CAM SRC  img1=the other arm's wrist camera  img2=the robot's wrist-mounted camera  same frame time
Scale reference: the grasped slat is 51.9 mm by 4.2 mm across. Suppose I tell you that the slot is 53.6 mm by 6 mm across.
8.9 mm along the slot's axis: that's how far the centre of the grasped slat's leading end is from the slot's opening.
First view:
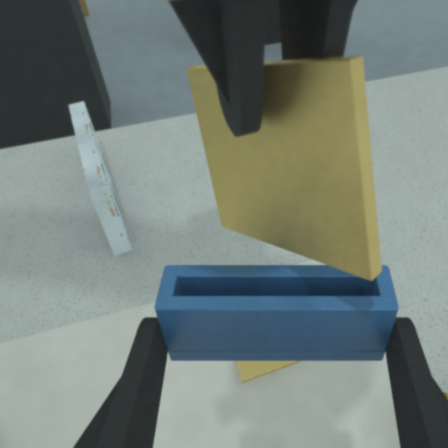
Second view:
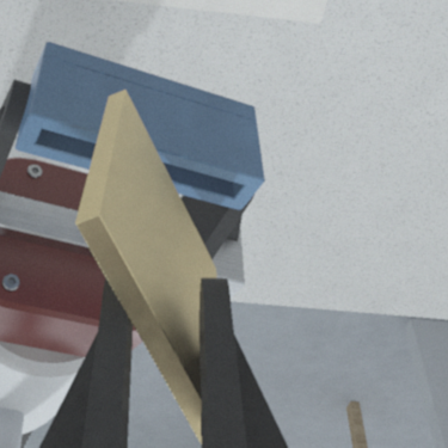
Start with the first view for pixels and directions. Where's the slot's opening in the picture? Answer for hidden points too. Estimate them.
[276, 285]

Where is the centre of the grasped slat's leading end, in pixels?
[290, 246]

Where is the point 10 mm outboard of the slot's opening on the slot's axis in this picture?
[276, 261]

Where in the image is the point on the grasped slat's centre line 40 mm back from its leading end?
[264, 95]

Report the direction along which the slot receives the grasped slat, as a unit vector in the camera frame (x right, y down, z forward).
[0.00, 0.78, 0.62]

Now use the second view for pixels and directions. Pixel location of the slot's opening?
[143, 166]

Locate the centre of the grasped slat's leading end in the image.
[164, 186]

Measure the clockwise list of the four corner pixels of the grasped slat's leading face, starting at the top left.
[108, 95], [125, 89], [216, 268], [200, 273]

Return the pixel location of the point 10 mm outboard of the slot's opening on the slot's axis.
[141, 199]

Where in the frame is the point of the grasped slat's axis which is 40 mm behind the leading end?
[158, 311]

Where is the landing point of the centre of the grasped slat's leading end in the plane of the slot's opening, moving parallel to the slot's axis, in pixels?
[165, 156]

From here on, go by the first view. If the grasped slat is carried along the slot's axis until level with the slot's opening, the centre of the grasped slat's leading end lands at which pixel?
[289, 268]

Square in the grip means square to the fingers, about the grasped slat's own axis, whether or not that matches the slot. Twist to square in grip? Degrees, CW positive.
+25°

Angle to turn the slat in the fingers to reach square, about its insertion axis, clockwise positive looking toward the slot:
+25°

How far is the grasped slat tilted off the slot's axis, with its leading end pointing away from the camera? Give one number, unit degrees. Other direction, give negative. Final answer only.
-19

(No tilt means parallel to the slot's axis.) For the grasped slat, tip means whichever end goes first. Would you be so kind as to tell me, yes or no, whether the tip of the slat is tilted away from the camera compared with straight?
No

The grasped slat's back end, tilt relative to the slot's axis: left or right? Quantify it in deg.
Left, 9 deg

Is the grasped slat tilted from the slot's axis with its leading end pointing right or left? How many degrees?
Right, 9 deg

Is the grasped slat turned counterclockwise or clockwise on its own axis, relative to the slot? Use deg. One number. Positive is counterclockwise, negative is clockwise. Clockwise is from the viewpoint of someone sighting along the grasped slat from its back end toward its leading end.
-42

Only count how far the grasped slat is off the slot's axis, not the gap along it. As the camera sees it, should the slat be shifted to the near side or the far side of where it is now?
the near side

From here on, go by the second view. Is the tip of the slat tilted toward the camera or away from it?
away

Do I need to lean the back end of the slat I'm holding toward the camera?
No.

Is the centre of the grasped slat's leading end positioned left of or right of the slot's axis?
Right
